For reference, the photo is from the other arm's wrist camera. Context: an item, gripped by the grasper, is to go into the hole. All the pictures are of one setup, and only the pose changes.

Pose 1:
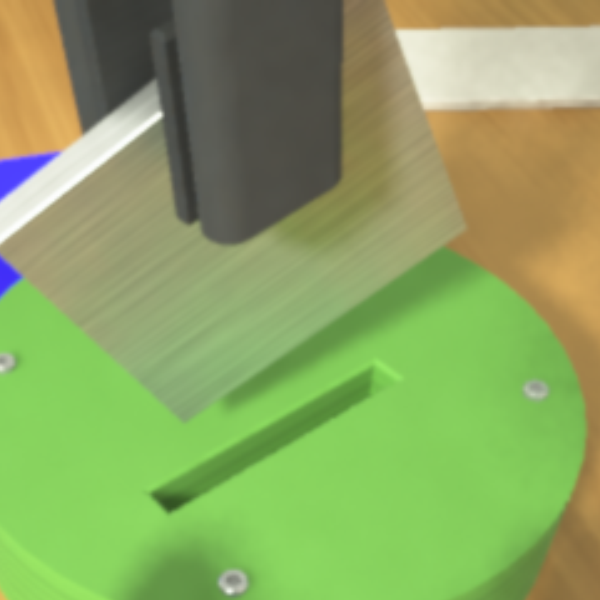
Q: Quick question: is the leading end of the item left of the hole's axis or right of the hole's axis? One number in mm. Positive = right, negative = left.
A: 3.6
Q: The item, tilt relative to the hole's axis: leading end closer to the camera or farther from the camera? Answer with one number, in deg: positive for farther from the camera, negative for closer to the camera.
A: 23.9
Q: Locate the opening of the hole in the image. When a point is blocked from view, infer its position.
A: [279, 431]
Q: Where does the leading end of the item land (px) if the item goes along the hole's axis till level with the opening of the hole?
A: [301, 429]

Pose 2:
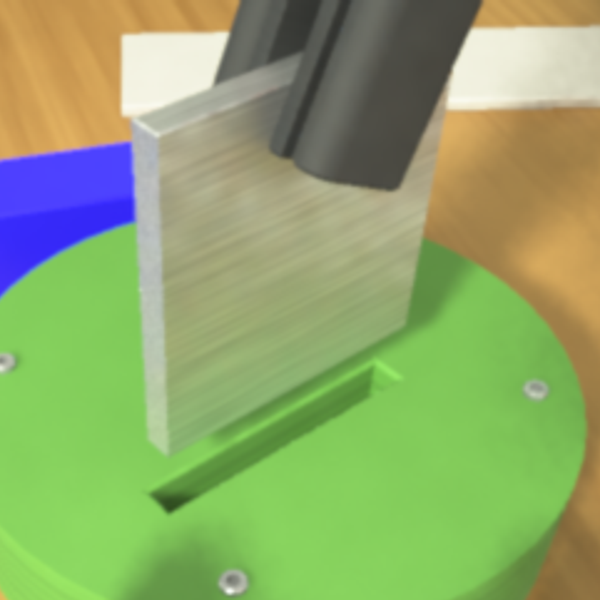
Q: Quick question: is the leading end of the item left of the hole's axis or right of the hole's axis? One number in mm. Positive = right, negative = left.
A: 0.0
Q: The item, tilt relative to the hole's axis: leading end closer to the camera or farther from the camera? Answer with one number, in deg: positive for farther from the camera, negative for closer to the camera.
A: 0.0
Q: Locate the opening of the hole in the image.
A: [279, 431]
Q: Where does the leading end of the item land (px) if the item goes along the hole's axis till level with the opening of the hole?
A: [279, 431]

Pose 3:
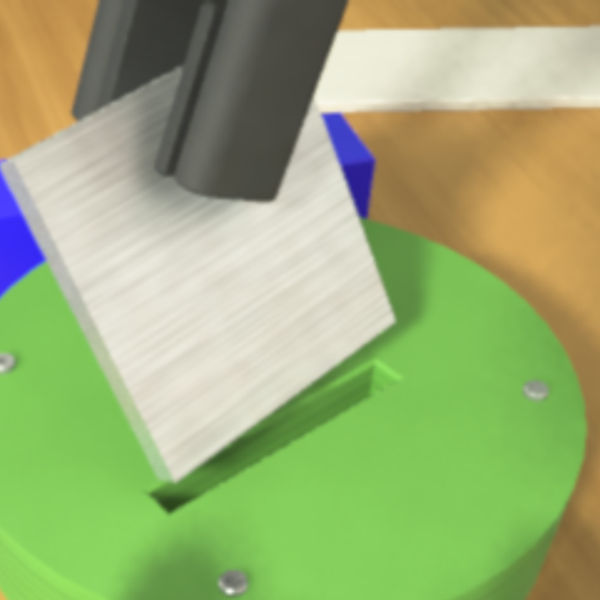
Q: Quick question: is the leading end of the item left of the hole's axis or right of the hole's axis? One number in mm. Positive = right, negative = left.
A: 0.1
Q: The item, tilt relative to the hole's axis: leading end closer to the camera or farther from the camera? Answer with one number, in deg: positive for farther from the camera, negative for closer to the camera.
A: -19.9
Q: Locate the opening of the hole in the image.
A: [279, 431]
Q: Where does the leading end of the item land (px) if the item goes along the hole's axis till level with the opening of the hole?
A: [279, 432]

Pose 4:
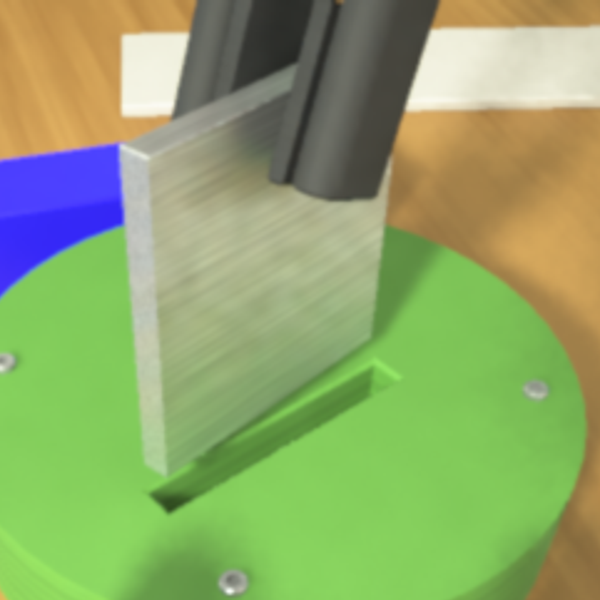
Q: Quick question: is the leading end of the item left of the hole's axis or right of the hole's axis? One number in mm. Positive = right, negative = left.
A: -2.7
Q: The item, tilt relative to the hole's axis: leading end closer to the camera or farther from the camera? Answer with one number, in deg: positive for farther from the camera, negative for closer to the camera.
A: -3.7
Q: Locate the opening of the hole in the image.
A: [279, 431]
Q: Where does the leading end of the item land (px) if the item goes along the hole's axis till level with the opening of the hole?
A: [263, 421]

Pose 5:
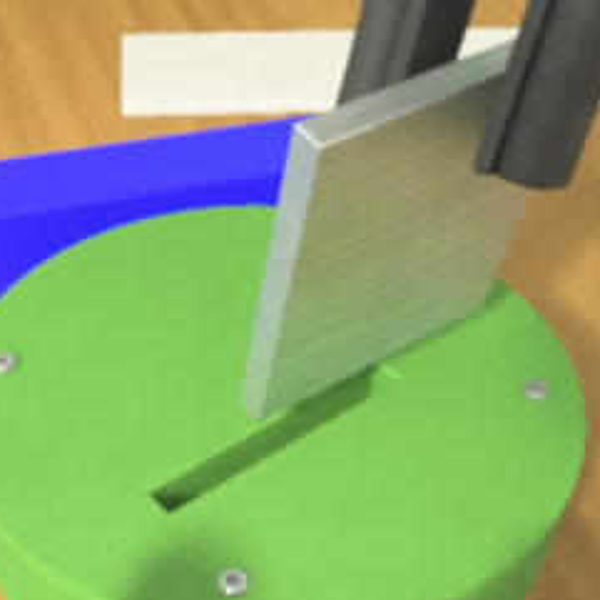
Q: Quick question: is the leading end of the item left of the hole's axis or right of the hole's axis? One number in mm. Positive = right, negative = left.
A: 12.2
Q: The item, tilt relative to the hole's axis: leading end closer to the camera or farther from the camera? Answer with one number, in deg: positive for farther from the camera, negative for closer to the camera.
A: 6.8
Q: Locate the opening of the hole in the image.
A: [279, 431]
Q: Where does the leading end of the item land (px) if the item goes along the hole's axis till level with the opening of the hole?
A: [360, 390]

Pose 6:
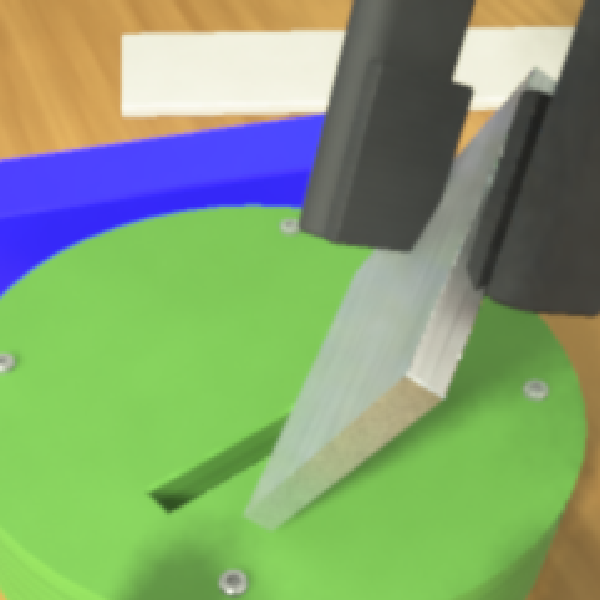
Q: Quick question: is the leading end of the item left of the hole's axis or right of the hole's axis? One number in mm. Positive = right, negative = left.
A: 5.0
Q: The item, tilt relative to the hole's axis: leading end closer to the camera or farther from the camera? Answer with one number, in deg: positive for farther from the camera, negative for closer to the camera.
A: 21.2
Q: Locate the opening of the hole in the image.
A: [279, 431]
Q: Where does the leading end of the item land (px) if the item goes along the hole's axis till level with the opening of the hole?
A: [310, 434]

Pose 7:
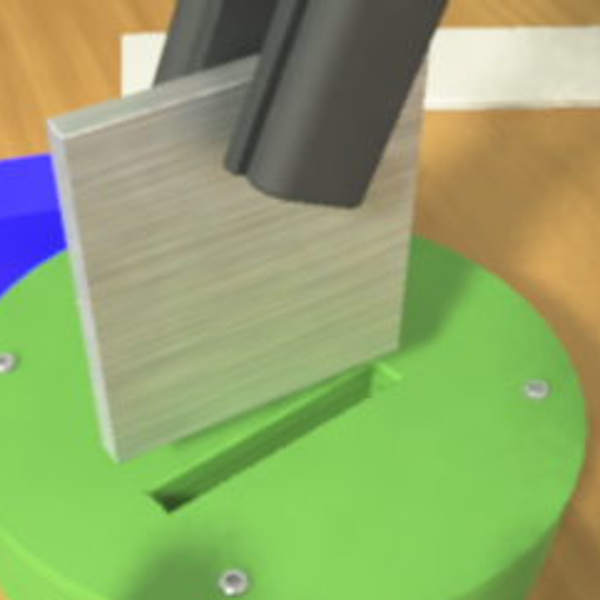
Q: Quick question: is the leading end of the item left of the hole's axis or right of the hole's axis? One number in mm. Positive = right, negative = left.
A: -4.0
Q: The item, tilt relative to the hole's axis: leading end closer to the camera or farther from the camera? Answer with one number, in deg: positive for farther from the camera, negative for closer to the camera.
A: -0.6
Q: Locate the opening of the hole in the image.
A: [279, 431]
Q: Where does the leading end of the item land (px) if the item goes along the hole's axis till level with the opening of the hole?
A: [252, 452]

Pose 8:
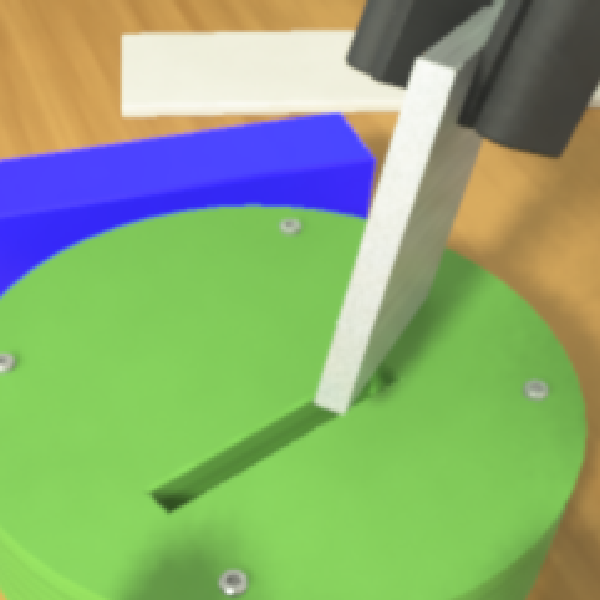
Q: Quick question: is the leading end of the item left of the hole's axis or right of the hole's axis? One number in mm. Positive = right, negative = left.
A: 13.6
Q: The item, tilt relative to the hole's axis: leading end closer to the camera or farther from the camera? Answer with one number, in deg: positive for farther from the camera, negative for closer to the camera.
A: -10.1
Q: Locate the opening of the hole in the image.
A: [279, 431]
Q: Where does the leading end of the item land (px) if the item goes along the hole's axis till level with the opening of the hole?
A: [370, 377]
